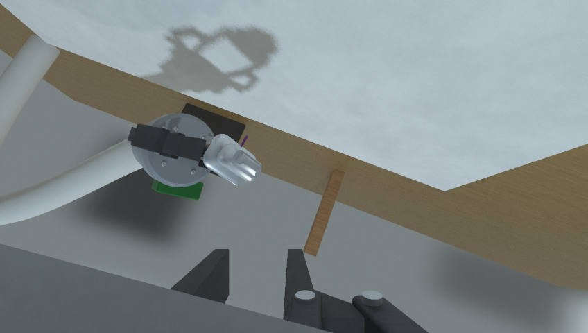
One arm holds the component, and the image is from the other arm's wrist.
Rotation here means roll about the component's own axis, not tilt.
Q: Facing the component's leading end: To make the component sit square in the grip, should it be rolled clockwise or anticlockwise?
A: Anticlockwise
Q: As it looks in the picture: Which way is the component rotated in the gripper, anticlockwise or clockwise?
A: Clockwise
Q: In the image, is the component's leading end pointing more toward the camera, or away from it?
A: Toward
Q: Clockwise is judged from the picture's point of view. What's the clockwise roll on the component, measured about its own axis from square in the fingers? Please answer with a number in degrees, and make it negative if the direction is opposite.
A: +15
